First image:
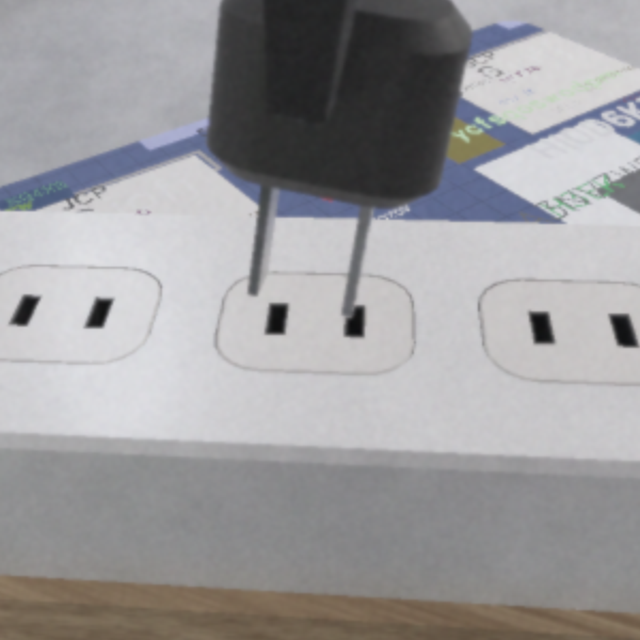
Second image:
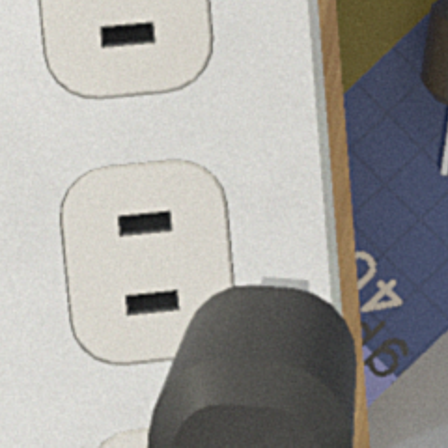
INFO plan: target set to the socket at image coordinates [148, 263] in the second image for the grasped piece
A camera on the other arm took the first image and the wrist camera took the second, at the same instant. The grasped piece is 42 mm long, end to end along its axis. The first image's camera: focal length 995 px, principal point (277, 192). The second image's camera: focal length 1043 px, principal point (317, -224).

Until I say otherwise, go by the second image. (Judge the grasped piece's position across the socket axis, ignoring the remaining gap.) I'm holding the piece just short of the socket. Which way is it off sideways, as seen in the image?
Right.
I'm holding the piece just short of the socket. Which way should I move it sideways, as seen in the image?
Left.
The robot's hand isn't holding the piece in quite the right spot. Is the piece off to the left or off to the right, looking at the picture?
It's off to the right.
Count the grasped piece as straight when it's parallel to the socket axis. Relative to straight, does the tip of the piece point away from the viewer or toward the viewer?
away
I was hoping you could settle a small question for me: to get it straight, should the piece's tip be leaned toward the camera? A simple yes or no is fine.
Yes
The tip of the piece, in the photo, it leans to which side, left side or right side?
right
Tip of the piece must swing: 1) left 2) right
1
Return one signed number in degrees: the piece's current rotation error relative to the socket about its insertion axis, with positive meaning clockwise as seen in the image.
7
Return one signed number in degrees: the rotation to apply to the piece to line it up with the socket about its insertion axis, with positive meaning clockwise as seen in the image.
-7
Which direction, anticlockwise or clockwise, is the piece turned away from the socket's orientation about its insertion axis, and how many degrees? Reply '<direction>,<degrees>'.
clockwise,7
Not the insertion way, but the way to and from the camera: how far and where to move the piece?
3.1 mm farther from the camera
